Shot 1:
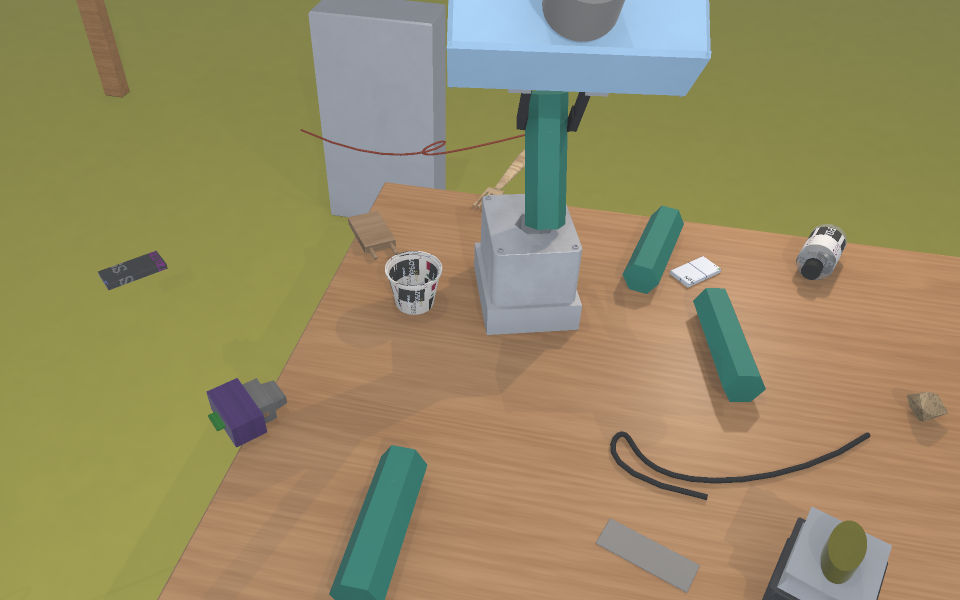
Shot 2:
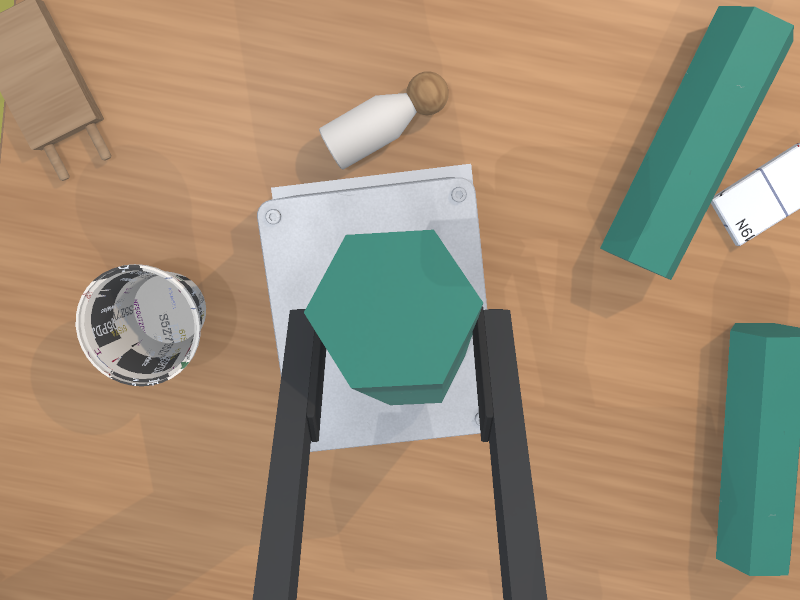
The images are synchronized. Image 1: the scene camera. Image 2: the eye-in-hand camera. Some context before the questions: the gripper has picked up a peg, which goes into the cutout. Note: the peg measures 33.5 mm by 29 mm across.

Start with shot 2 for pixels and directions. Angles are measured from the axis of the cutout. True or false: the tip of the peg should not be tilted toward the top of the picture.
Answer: False
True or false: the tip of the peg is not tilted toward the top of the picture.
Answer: True
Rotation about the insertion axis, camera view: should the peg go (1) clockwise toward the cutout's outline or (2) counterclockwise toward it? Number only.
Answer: 2
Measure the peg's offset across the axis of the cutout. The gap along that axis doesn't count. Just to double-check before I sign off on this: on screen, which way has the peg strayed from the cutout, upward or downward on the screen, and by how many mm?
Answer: Downward, 11 mm
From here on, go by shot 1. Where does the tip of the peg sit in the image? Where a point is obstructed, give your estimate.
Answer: x=545, y=224
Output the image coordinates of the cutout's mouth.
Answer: x=535, y=222
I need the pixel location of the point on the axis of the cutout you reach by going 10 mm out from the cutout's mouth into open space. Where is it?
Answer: x=535, y=212
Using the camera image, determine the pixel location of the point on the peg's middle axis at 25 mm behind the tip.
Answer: x=545, y=194
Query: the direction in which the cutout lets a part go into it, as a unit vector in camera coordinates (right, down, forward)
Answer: [-0.03, 0.76, 0.65]
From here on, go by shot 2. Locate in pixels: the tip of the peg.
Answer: x=413, y=359
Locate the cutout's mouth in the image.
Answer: x=391, y=322
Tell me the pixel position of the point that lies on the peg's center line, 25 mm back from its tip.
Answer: x=410, y=351
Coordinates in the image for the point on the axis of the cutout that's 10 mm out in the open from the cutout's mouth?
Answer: x=391, y=328
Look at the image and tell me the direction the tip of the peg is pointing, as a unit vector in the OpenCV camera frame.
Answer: [0.06, 0.17, 0.98]
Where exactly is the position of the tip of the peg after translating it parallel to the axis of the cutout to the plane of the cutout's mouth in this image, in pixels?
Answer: x=413, y=355
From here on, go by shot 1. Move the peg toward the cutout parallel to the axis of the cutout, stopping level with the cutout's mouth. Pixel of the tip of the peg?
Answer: x=544, y=230
